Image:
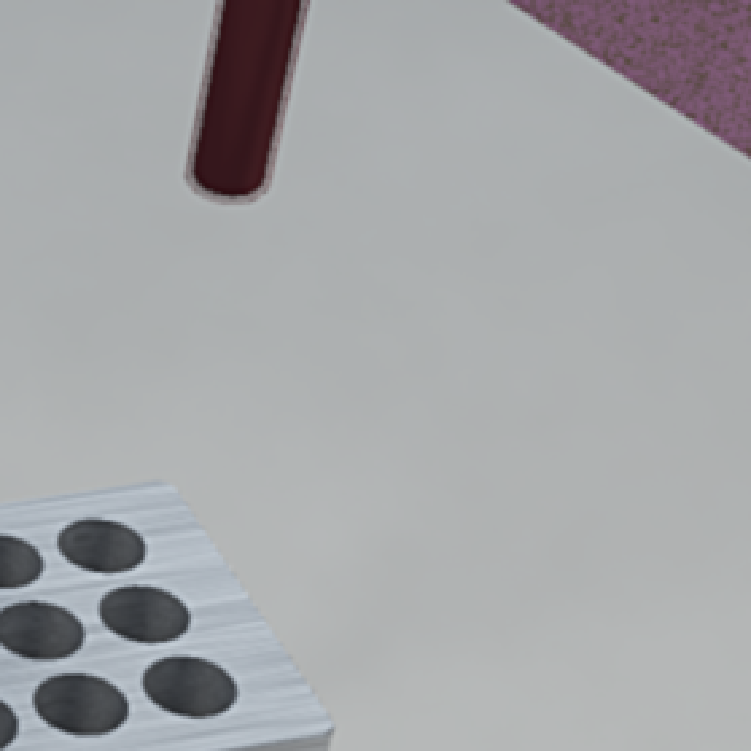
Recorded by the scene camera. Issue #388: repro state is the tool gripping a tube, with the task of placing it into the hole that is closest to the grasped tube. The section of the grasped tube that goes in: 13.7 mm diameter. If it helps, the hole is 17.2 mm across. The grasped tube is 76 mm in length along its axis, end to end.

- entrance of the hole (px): (144, 614)
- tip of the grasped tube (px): (226, 184)
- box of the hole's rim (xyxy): [97, 584, 191, 644]
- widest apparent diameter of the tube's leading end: 78 px
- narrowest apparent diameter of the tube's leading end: 39 px
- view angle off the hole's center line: 51.6°
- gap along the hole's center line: 89.5 mm
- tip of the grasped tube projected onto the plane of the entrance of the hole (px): (139, 614)
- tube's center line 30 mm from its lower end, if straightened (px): (261, 10)
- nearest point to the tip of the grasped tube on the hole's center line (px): (231, 184)

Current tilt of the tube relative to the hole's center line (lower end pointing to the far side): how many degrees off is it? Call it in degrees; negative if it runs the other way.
+0.4

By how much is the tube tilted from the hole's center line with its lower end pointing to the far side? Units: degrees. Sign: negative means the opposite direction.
+0.4
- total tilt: 0.4°
